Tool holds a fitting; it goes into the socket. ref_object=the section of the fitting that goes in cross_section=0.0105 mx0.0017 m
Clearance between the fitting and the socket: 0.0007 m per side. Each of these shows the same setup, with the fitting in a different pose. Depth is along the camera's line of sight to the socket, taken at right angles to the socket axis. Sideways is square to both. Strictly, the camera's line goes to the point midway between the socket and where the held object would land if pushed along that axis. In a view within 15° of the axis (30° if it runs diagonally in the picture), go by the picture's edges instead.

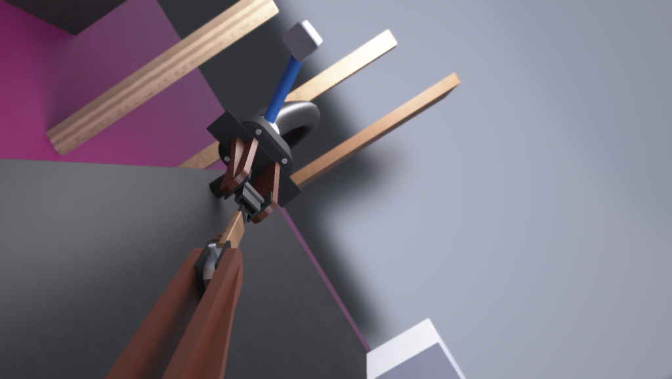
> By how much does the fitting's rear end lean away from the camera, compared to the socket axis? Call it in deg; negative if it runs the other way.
5
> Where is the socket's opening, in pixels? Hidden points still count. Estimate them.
[247, 206]

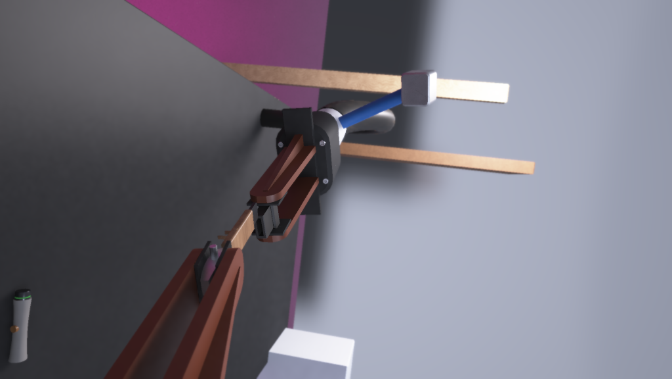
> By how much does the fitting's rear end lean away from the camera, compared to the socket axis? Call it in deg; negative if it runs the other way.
-1
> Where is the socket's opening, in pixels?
[259, 227]

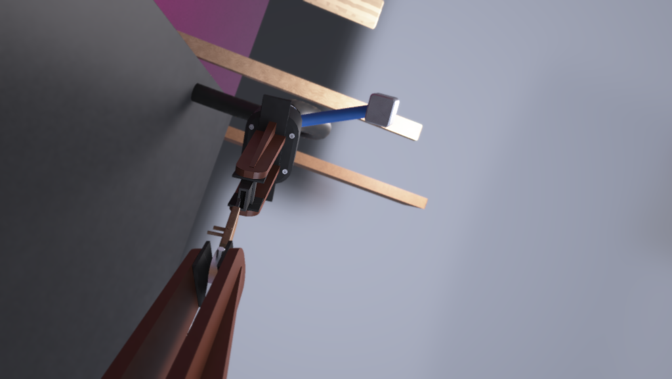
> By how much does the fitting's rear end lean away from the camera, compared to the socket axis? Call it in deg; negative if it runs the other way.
3
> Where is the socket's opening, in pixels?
[242, 199]

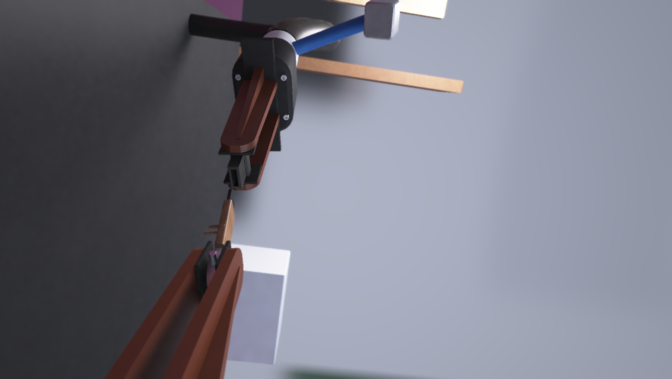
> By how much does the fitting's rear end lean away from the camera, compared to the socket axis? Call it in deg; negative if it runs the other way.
-4
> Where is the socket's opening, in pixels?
[234, 178]

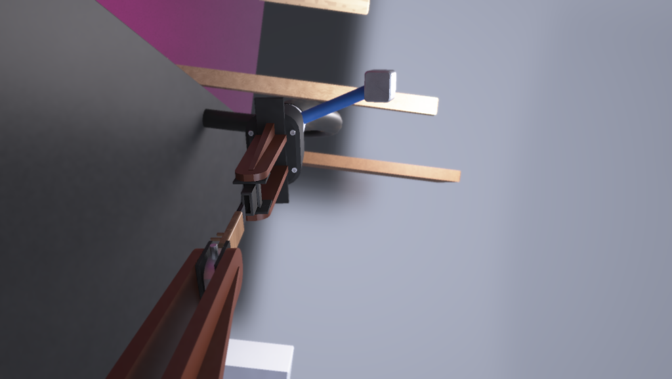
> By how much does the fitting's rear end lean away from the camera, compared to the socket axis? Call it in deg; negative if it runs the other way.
0
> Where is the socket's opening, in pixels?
[247, 204]

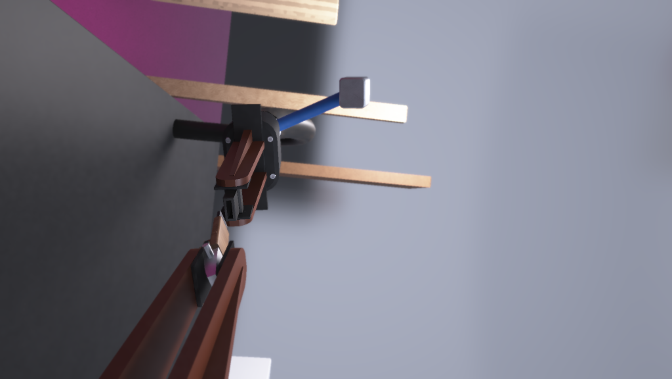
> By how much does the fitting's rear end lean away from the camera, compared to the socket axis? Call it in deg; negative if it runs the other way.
-5
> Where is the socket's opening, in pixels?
[229, 209]

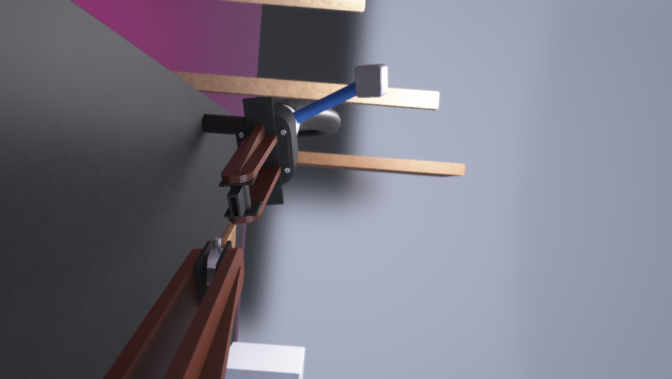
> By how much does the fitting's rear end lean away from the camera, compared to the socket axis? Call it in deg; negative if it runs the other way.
-13
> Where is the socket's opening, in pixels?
[234, 206]

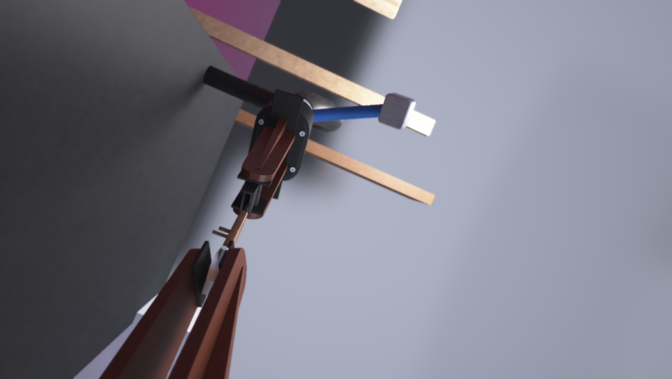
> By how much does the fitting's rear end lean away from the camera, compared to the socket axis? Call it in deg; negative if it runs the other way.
-1
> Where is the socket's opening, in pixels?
[246, 202]
